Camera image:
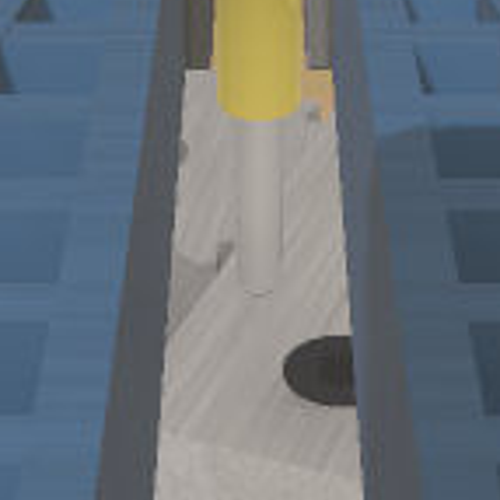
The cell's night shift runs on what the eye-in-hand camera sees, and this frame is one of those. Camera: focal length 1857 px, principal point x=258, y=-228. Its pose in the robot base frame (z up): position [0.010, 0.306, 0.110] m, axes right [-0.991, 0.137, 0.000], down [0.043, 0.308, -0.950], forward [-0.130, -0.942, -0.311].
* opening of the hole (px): x=340, y=370
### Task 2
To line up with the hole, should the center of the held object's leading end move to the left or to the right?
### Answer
right
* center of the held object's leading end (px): x=259, y=286
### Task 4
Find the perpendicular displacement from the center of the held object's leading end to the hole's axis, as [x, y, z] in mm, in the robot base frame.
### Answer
[-5.3, 10.5, 0.0]
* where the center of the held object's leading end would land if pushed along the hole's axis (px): x=259, y=302
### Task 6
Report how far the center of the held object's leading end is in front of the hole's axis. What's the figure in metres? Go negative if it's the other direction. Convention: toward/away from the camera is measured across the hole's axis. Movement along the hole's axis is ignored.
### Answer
-0.0095
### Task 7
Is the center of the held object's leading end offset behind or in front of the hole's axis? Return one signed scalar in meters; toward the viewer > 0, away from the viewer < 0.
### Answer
-0.0095
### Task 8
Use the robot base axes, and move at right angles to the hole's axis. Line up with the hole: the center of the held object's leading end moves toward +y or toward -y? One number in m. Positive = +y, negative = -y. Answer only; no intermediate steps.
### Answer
0.0105
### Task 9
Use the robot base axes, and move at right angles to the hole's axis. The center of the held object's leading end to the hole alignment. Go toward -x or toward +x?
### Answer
-x
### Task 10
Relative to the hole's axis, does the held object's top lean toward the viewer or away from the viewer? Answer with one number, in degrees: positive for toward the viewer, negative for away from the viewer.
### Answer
-0.3
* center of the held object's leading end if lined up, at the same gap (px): x=340, y=353
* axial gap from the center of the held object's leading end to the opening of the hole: 0.0017 m
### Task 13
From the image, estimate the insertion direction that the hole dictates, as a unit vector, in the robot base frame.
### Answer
[0.00, 0.00, -1.00]
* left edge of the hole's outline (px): x=314, y=370
